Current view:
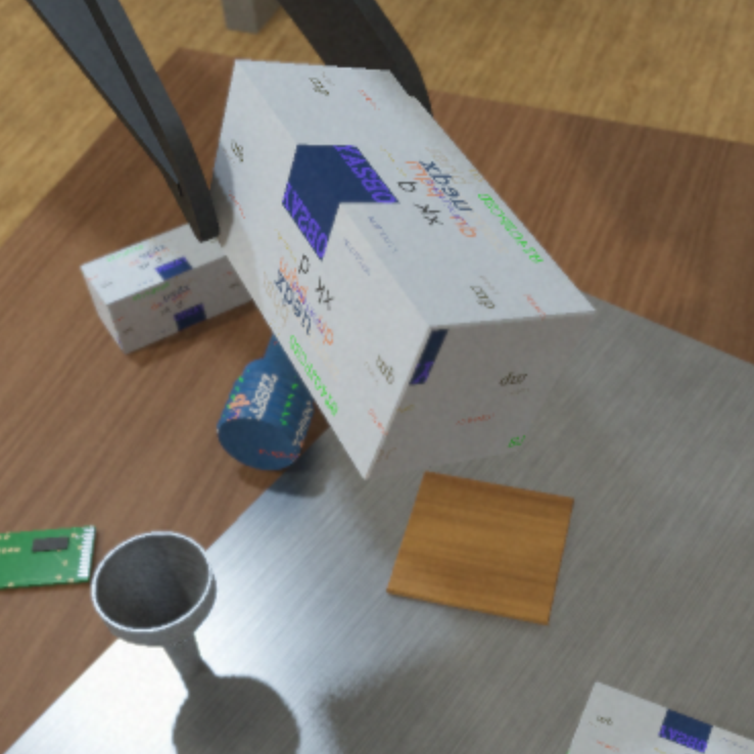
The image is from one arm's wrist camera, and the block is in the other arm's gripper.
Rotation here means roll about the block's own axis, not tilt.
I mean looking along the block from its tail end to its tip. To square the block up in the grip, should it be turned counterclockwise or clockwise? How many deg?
23 degrees clockwise
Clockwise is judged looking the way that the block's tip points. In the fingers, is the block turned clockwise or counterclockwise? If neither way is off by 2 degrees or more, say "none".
counterclockwise
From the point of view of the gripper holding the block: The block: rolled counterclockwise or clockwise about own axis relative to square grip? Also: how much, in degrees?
23 degrees counterclockwise
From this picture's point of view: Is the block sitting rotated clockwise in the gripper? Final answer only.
yes
